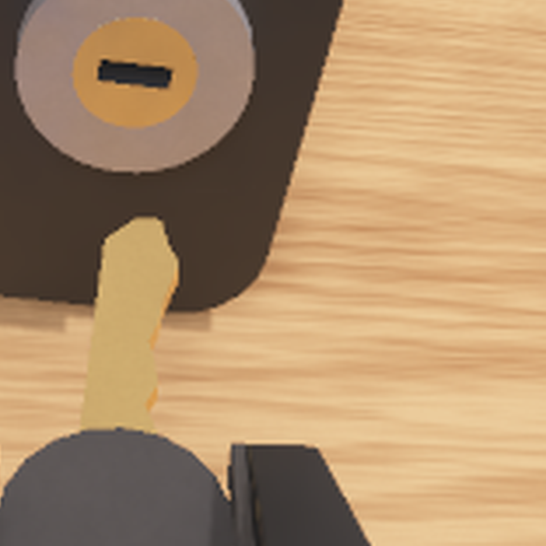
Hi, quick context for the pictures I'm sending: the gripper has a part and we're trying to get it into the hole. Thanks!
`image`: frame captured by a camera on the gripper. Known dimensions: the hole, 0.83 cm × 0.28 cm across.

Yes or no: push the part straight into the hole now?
No. Tilt the part's tail end 6° right and 10° towards the camera, pivoting on its leading end. Turn it 8° clockwise, as seen from its tail end. Move the part 0.9 mm left and 0.5 mm towards the camera. Then slide it straight in.
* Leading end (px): (148, 227)
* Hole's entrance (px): (134, 74)
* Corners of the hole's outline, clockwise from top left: (100, 58), (173, 67), (169, 89), (96, 80)
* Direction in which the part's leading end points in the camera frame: [0.10, -0.85, 0.51]
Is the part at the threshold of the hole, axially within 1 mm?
No
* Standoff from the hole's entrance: 26.7 mm
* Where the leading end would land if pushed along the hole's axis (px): (143, 78)
